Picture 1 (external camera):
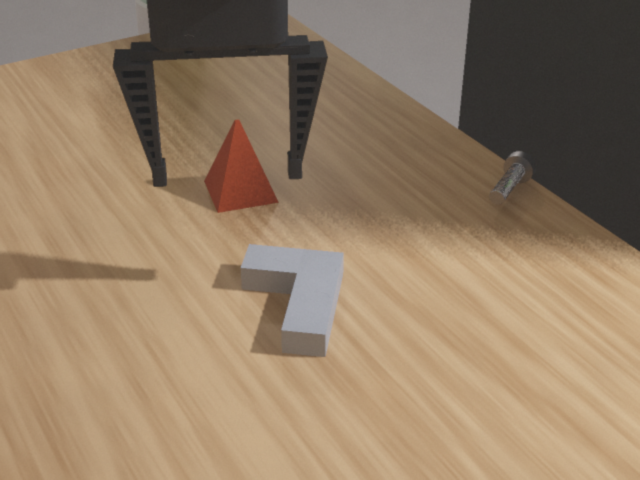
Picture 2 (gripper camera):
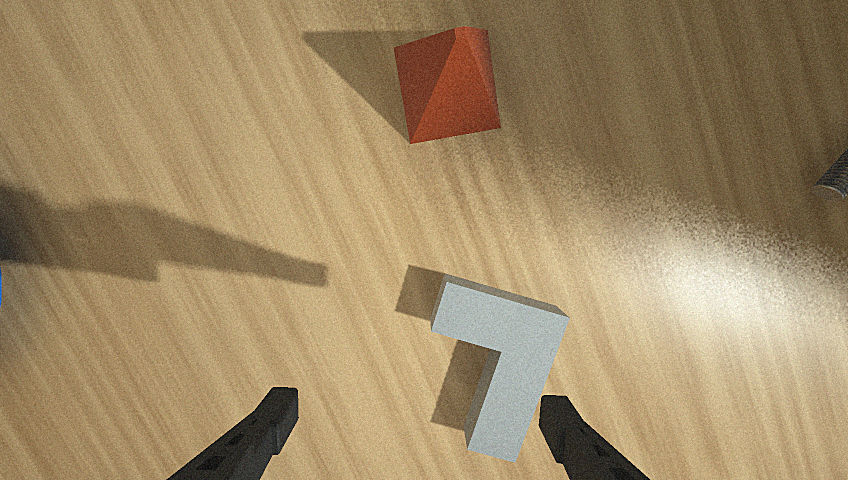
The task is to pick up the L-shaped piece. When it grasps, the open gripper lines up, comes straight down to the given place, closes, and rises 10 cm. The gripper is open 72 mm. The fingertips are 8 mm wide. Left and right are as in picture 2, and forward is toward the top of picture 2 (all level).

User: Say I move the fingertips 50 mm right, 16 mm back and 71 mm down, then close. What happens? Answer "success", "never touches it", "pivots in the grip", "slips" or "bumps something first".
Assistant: success
